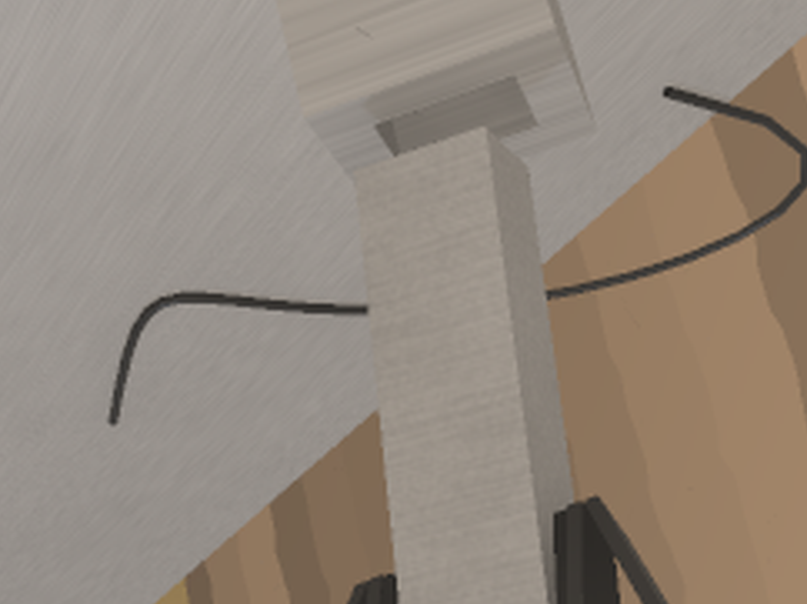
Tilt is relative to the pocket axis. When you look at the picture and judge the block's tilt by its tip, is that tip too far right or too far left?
The tip is too far right.

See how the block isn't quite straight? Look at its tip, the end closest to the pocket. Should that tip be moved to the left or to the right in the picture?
Left

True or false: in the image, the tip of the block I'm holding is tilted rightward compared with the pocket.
True

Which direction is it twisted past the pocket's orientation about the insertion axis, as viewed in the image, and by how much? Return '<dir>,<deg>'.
counterclockwise,11

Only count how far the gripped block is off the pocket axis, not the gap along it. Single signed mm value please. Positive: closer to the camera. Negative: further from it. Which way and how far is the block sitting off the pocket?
3.8

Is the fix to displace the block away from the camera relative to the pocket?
Yes

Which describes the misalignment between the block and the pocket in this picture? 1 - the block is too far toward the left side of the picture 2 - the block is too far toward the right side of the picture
1

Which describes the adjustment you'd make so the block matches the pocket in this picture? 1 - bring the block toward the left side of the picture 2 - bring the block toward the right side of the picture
2
